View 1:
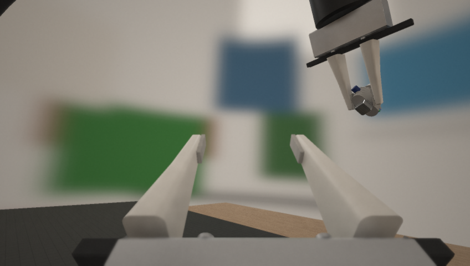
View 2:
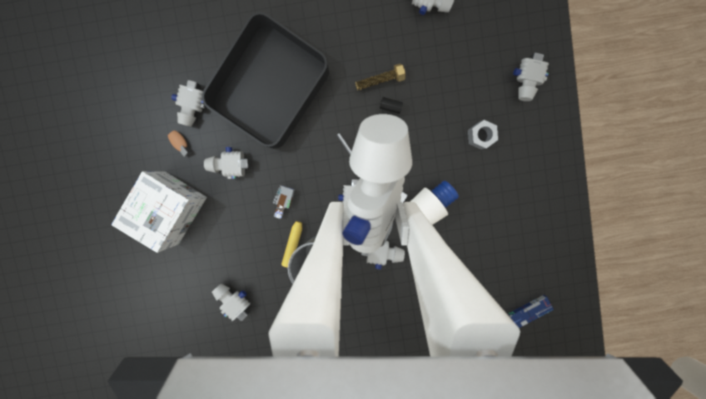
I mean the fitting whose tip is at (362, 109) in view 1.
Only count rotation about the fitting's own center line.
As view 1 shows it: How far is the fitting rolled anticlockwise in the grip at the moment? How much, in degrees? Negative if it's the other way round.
26
